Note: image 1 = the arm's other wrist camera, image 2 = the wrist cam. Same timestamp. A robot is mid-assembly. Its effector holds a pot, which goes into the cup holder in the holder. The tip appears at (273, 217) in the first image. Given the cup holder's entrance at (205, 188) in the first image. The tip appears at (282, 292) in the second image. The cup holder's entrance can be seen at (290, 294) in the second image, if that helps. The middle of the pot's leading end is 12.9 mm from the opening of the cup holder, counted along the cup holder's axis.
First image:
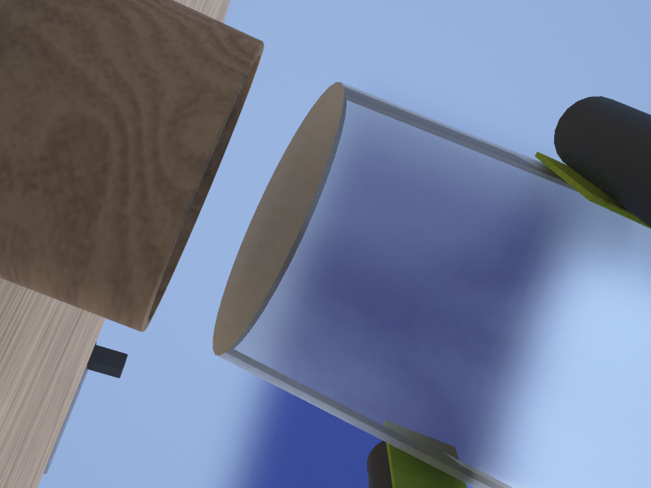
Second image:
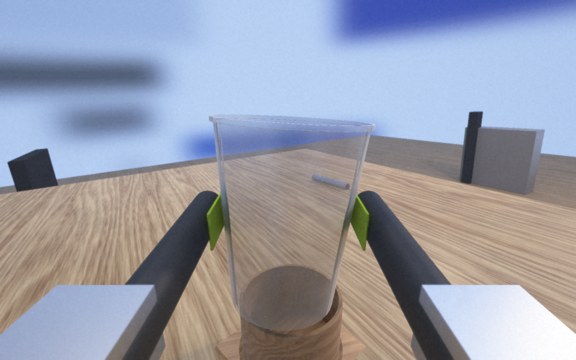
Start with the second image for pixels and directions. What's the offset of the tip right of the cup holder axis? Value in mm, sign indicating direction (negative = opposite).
-4.6

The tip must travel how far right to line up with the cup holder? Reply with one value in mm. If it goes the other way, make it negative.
4.6

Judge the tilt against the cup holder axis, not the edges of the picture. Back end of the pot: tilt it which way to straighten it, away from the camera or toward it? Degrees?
Toward the camera, 4.4°

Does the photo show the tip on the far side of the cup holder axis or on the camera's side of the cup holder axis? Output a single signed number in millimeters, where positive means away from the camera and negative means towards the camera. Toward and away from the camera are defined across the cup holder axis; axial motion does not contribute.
-13.5

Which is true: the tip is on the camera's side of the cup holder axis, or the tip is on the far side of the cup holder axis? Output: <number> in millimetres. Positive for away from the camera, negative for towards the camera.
-13.5

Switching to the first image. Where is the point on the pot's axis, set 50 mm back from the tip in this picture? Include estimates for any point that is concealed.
(515, 327)

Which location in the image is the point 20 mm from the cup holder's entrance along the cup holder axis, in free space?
(303, 229)

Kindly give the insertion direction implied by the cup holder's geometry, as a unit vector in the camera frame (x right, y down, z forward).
[-0.91, -0.38, -0.14]

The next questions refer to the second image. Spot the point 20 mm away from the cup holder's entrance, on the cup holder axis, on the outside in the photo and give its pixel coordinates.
(291, 264)

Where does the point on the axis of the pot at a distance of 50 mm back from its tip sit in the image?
(287, 198)

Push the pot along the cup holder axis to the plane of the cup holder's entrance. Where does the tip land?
(282, 313)

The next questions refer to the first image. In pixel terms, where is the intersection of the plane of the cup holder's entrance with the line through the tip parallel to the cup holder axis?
(202, 187)
